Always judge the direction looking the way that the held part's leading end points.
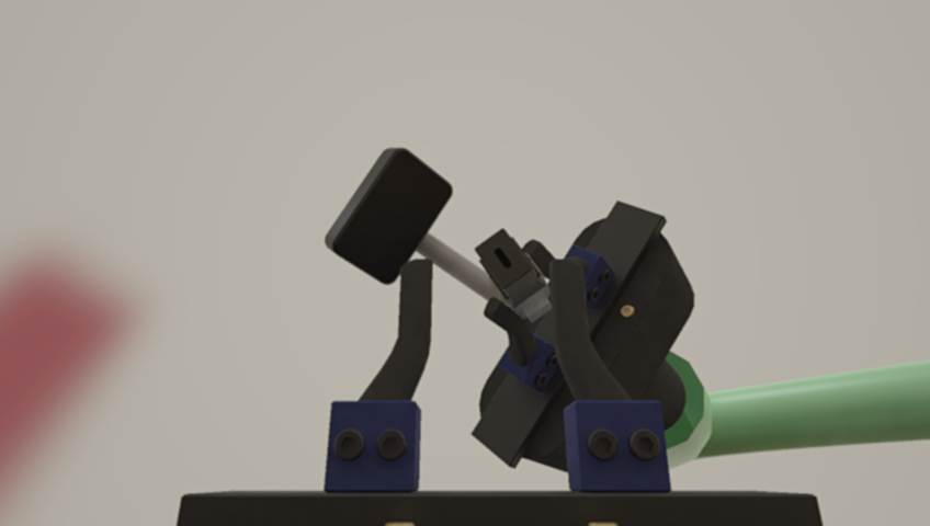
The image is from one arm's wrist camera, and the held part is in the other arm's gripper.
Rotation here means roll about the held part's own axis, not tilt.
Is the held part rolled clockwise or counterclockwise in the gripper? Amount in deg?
Counterclockwise, 23°

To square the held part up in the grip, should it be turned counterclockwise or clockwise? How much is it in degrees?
Clockwise, 23°
